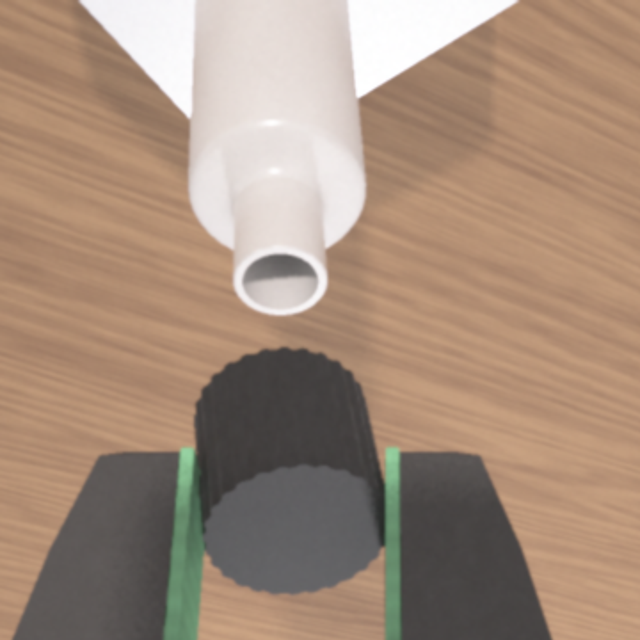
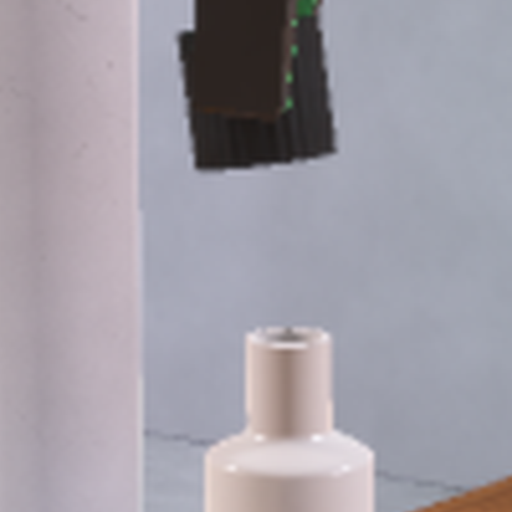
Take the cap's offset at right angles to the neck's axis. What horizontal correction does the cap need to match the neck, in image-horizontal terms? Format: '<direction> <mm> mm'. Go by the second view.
right 2.8 mm
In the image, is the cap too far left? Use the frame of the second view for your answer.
Yes
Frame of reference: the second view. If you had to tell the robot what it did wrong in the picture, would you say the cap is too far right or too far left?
I'd say it's too far left.
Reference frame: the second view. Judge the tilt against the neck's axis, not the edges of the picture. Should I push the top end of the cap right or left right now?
Right
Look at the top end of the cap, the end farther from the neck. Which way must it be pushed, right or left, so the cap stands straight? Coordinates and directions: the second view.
Right
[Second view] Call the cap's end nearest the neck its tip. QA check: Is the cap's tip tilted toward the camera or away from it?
The tip is tilted 6° toward the camera.
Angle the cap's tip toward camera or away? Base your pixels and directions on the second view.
away
